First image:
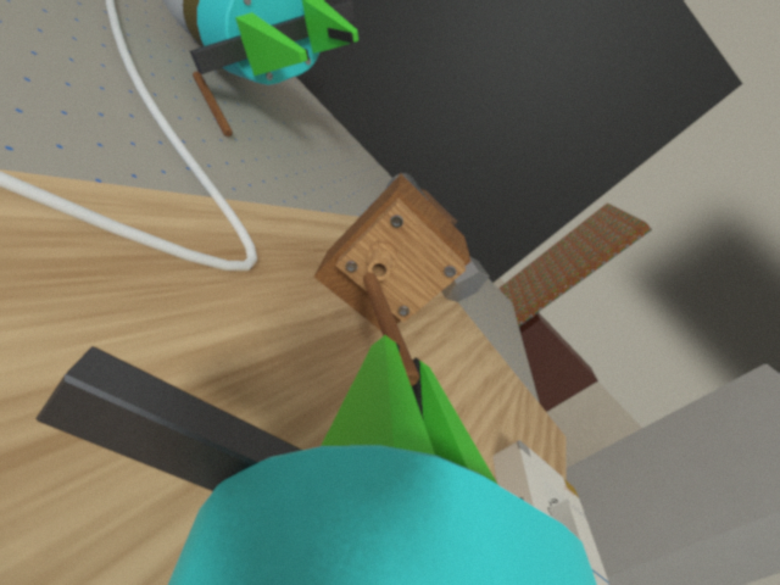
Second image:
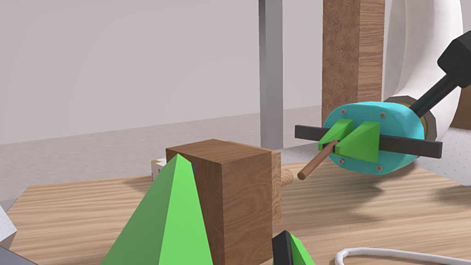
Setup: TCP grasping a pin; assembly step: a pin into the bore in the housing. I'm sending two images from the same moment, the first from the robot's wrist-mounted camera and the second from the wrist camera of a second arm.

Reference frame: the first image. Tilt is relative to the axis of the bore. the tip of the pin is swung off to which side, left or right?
left
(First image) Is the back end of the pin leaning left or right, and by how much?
Right, 17.2°
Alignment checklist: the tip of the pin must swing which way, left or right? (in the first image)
right
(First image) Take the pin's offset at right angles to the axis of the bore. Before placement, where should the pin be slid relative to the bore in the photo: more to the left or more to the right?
It should be slid more to the right.
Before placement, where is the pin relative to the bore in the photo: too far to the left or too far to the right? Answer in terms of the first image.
It's too far to the left.
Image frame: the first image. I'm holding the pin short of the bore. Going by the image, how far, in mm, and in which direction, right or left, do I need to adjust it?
3.3 mm, right
